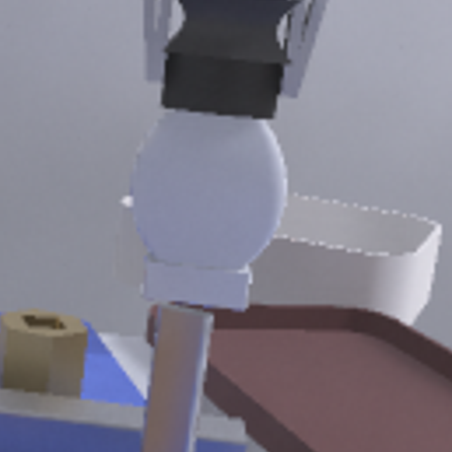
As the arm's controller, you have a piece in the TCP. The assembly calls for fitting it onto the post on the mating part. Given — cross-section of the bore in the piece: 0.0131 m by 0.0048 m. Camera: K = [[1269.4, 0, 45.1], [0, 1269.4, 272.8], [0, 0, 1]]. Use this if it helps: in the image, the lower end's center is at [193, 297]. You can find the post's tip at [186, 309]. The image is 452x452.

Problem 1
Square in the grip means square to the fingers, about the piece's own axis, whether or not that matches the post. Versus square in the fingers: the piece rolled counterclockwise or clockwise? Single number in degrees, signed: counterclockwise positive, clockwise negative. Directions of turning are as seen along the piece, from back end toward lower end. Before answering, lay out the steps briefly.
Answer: Across its lower end, its midline runs from [142, 291] to [244, 303]
Square in the fingers, that would run from [142, 291] to [244, 303]
So it's rolled about 0°
Answer: 0
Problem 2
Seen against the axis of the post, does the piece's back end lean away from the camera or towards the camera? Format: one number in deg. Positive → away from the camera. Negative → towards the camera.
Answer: 2
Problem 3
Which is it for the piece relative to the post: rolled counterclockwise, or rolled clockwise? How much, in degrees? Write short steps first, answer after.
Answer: Across its lower end, its midline runs from [142, 291] to [244, 303]
Matched to the post, that would run from [145, 287] to [242, 307]
So it's rolled about 20° counterclockwise
Answer: counterclockwise, 20°
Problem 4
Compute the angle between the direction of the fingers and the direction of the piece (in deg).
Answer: 0°
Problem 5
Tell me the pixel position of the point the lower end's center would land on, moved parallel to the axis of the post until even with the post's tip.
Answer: [191, 309]
